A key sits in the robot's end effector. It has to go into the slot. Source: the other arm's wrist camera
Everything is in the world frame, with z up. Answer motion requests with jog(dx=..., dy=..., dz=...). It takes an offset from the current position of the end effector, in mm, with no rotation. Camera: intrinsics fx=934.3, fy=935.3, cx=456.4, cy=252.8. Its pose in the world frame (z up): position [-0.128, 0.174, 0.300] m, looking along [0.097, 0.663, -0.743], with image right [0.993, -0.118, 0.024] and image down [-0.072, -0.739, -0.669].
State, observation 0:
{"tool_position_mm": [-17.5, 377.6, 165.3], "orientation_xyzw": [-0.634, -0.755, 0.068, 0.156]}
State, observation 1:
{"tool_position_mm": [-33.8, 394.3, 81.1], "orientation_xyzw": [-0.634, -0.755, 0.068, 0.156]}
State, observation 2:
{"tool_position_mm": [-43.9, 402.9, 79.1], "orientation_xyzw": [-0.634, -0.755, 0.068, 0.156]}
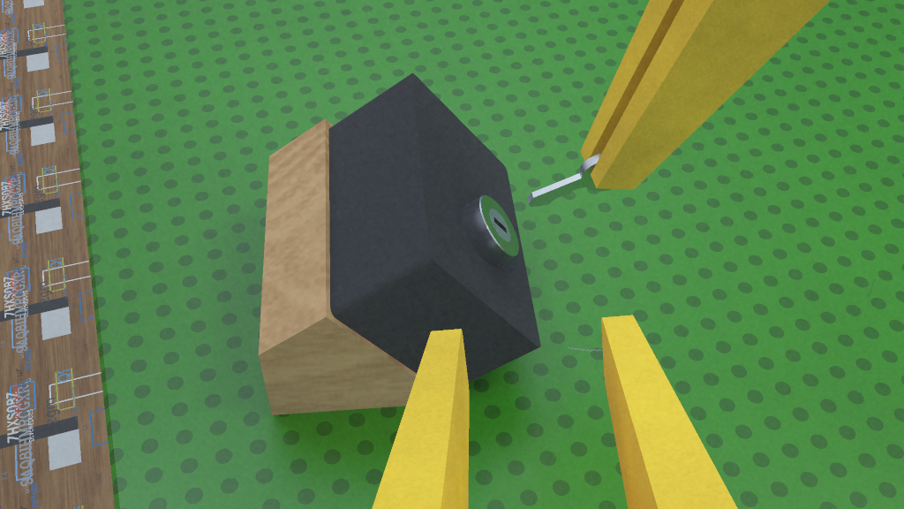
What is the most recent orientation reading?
[-0.634, -0.755, 0.068, 0.156]
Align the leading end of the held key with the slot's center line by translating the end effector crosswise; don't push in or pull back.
jog(dx=0.2, dy=-2.5, dz=-0.3)
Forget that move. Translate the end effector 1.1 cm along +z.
jog(dx=0.0, dy=0.0, dz=11.0)
